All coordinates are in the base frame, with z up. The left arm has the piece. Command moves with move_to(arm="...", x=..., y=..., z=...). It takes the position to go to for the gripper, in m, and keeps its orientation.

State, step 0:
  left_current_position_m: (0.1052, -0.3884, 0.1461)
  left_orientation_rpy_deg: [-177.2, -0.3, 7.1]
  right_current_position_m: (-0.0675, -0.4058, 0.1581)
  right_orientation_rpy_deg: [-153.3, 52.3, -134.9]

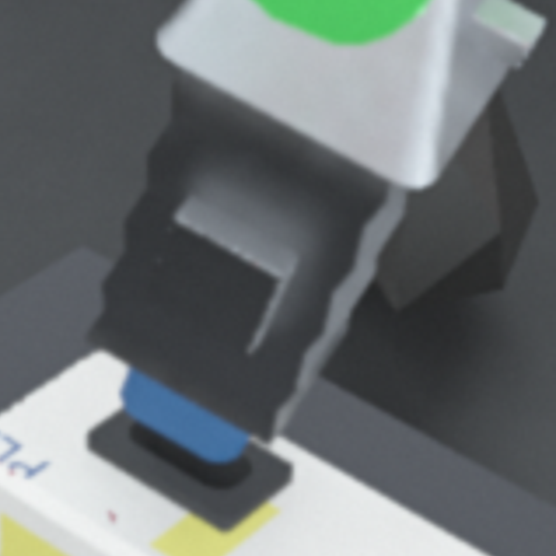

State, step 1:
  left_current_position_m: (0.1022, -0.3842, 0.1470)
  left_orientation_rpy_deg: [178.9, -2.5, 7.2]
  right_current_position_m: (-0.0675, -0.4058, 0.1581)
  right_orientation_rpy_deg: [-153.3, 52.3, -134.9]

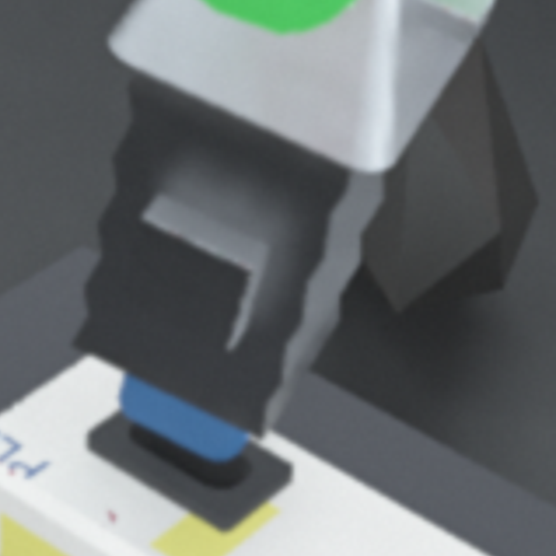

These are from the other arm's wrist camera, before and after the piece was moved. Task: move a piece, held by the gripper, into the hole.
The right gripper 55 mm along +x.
move_to(arm="right", x=-0.0125, y=-0.4058, z=0.1581)
